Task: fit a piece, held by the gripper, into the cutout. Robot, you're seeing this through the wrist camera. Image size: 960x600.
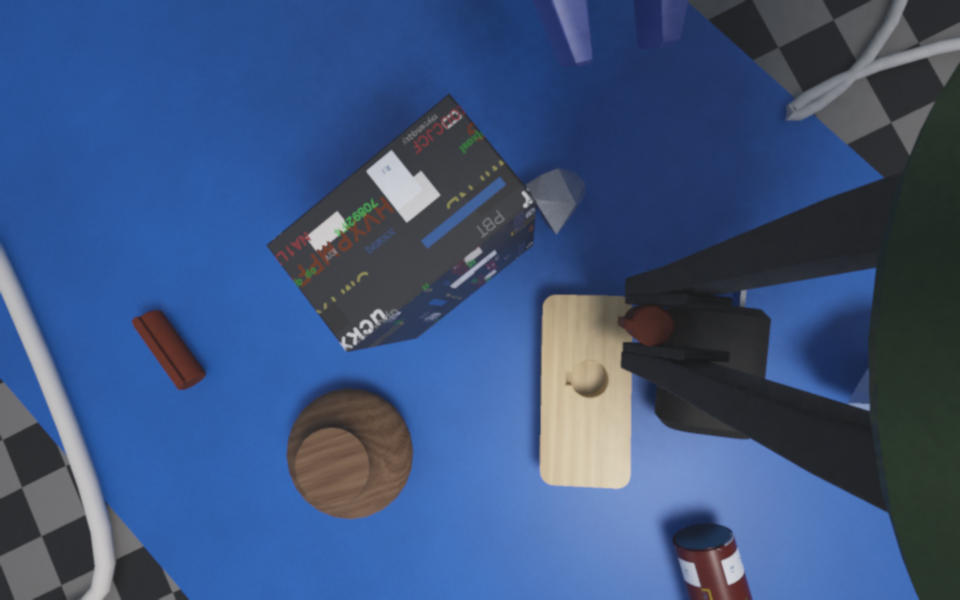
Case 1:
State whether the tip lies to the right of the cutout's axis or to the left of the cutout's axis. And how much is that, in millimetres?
right, 14.3 mm
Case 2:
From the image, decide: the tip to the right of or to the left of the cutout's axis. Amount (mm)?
right, 14.3 mm
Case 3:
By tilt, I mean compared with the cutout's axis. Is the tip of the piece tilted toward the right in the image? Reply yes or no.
yes
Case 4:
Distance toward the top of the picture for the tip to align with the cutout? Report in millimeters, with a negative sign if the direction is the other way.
-18.2
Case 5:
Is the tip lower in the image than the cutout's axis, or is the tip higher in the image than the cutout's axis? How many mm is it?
higher, 18.2 mm
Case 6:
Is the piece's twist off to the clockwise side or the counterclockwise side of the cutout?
clockwise
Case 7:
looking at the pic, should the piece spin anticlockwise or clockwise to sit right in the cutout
anticlockwise
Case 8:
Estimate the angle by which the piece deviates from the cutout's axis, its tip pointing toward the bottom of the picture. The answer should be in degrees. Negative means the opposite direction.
-1
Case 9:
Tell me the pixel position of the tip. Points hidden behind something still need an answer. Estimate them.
(640, 322)
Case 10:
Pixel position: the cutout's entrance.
(589, 379)
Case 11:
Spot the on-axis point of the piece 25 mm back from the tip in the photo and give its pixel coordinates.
(650, 325)
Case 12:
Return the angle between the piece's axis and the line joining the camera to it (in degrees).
6°
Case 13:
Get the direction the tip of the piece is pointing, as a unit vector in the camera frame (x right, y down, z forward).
[0.20, 0.01, 0.98]
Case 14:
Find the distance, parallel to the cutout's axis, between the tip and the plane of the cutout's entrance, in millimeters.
Unclear when looking along the axis: roughly 0 to 11 mm. A look from the side would help.
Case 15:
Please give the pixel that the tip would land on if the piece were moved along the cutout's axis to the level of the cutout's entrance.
(635, 321)
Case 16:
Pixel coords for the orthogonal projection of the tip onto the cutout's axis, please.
(592, 382)
